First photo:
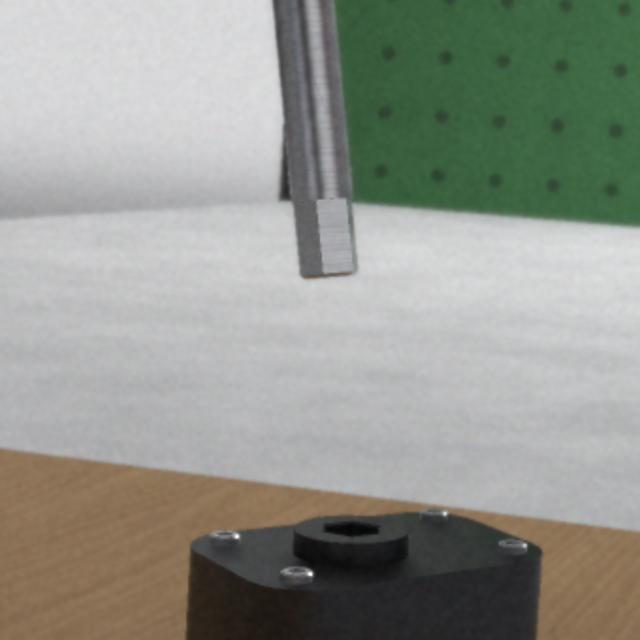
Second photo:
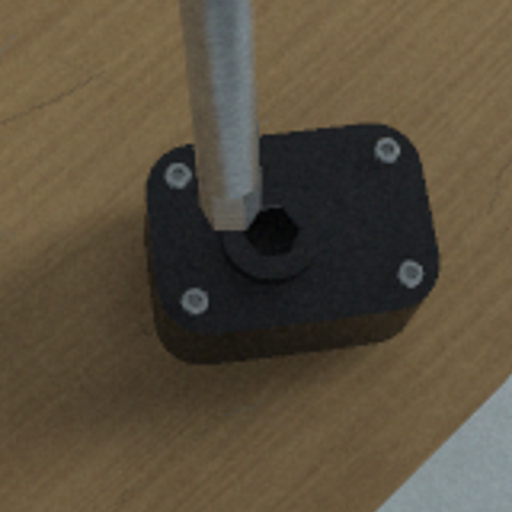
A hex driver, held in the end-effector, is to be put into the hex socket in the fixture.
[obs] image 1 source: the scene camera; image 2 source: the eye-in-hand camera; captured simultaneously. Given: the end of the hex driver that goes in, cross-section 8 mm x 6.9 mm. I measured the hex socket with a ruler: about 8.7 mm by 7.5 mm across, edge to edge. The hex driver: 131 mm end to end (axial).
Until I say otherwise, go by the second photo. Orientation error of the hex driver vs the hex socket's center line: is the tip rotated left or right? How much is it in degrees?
right, 8°

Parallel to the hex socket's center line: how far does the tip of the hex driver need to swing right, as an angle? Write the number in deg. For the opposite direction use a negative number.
-8

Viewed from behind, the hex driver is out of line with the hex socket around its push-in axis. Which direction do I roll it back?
Counterclockwise

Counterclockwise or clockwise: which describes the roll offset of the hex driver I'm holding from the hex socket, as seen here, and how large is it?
Clockwise, 10°.

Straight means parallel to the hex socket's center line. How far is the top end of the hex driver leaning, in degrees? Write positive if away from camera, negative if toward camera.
+8°

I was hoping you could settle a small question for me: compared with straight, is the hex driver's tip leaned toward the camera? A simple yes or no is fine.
Yes

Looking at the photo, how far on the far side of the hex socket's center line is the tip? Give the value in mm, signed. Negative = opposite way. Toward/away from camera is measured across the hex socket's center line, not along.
-11
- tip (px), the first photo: (330, 277)
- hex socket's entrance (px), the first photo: (352, 528)
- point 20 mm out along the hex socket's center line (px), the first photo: (360, 388)
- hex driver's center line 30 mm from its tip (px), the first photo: (307, 49)
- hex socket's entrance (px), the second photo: (271, 230)
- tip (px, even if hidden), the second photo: (231, 209)
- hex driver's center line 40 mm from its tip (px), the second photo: (218, 35)
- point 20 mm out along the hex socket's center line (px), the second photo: (284, 187)
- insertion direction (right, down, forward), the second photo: [0.09, 0.44, 0.90]
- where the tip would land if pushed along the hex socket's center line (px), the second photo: (214, 284)
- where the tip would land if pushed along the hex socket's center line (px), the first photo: (314, 549)

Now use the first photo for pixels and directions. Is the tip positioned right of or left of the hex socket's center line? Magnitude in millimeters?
left, 5 mm

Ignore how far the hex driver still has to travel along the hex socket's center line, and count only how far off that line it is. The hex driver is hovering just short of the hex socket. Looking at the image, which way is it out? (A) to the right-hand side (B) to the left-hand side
B

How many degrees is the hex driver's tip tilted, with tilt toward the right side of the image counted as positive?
9°

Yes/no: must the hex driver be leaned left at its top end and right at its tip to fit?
no
